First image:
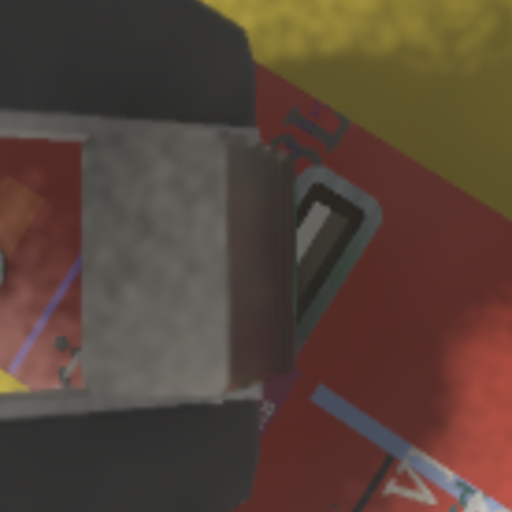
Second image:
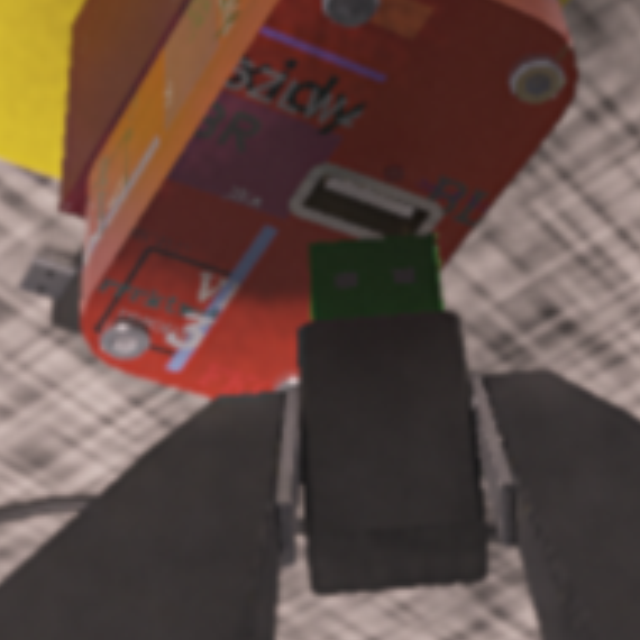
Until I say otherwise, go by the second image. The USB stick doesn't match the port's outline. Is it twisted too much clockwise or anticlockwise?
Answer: anticlockwise

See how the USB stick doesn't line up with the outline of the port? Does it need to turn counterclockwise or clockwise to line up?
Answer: clockwise

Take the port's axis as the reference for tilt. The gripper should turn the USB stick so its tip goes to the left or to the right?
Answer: So the tip goes to the left.

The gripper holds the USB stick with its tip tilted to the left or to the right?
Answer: The tip is tilted to the right.

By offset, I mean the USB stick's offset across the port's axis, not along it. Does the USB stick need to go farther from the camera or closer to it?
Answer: Farther from the camera, by 1.2 mm.
